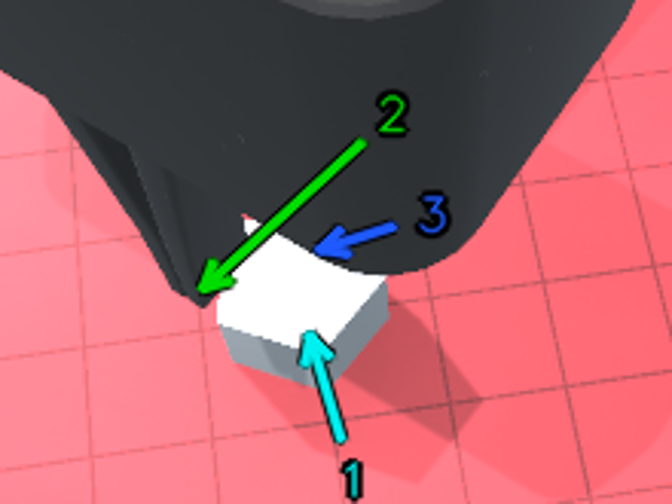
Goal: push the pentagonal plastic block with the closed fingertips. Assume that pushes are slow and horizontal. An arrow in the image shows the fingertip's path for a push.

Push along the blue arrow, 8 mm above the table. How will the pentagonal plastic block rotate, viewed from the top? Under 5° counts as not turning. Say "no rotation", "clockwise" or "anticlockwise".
anticlockwise
